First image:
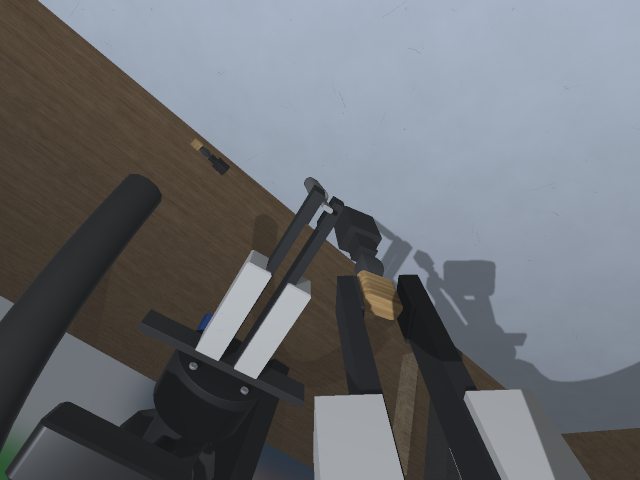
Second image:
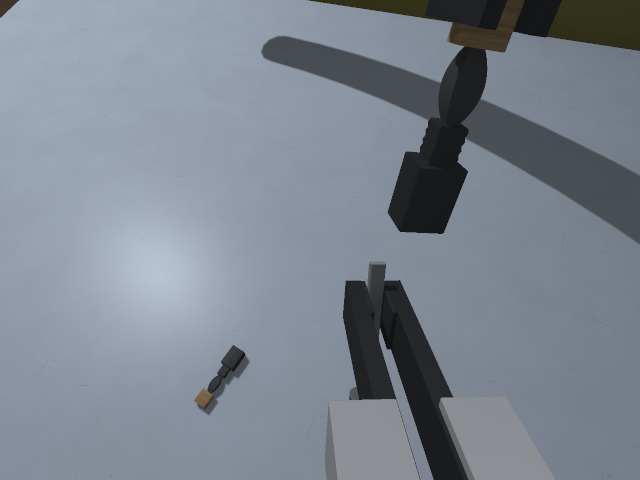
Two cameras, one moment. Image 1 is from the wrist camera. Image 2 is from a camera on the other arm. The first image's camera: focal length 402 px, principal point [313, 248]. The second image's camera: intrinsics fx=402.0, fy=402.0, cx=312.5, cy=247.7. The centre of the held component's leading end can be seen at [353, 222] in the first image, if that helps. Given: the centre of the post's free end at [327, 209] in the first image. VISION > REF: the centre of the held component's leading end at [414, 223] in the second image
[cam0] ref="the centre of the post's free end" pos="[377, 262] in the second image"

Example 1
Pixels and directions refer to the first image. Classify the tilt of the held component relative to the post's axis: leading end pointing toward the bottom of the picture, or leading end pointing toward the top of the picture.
up

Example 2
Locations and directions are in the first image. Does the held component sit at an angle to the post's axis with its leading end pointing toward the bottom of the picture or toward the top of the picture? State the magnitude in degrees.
14° up

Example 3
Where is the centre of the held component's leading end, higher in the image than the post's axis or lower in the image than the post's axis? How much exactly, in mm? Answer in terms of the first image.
4.2 mm lower

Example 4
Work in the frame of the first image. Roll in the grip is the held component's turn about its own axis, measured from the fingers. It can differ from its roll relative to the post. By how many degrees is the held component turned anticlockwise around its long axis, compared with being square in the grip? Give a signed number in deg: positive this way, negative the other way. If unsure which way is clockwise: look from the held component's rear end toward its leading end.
-24

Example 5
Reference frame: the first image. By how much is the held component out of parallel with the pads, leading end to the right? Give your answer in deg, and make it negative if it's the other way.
0

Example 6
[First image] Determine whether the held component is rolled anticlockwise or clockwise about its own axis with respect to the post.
anticlockwise

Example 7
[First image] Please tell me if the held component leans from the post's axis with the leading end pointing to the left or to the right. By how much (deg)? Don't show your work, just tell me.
1° right
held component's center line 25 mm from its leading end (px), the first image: [361, 247]
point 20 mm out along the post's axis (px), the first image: [332, 216]
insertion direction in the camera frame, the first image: [-0.07, -0.25, 0.97]
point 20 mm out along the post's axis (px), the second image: [382, 204]
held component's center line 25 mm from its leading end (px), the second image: [440, 149]
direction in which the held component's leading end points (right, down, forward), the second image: [-0.15, 0.82, 0.55]
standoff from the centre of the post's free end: 13.2 mm
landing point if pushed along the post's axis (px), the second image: [410, 260]
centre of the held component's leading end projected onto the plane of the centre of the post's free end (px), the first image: [349, 217]
